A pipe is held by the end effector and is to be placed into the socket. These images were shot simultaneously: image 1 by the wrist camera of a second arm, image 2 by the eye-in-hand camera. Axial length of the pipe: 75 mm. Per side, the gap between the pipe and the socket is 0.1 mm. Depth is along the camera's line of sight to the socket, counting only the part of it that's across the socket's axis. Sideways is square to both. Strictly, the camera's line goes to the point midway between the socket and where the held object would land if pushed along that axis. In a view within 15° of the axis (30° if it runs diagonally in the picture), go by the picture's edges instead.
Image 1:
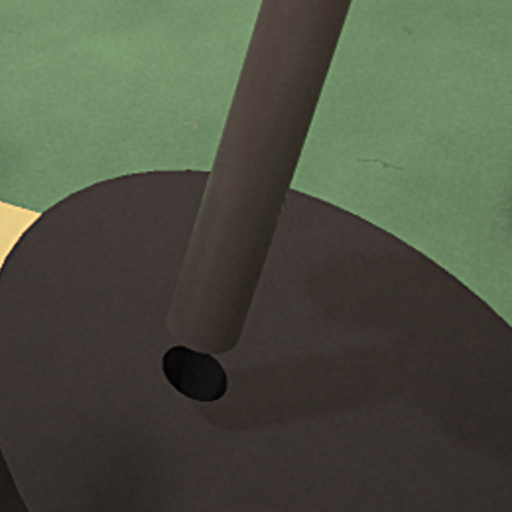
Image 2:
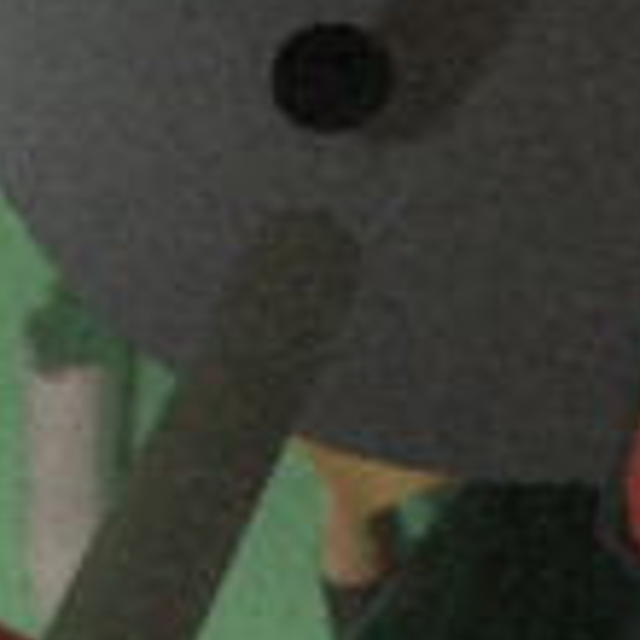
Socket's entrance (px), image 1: (195, 372)
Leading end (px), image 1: (202, 328)
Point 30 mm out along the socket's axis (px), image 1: (315, 174)
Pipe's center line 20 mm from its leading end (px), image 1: (254, 166)
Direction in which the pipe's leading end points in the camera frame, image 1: [-0.26, 0.87, 0.42]
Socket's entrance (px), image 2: (331, 79)
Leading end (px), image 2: (305, 259)
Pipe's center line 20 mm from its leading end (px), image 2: (216, 441)
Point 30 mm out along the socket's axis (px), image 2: (294, 342)
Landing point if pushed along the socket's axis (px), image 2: (318, 168)
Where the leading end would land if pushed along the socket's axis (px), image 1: (161, 398)

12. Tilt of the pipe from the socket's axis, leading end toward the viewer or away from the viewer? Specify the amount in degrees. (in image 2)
1.3° toward

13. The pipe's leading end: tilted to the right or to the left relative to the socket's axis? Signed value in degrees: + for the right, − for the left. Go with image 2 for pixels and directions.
10.8

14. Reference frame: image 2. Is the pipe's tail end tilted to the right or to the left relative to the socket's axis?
Left

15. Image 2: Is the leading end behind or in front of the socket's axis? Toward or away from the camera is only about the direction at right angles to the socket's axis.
Behind

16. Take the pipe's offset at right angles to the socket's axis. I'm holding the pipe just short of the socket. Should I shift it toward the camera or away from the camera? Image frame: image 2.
I should shift it toward the camera.

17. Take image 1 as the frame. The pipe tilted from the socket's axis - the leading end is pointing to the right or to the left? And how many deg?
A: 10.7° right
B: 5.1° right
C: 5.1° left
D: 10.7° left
A

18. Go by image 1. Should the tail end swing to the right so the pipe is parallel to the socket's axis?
Yes
